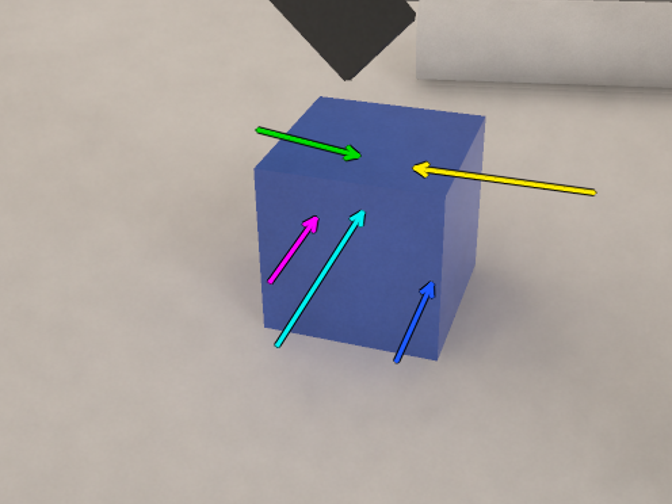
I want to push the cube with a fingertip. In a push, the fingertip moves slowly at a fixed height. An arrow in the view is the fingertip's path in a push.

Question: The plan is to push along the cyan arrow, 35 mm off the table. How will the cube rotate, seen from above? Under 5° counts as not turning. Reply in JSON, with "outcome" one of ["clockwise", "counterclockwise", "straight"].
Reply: {"outcome": "straight"}
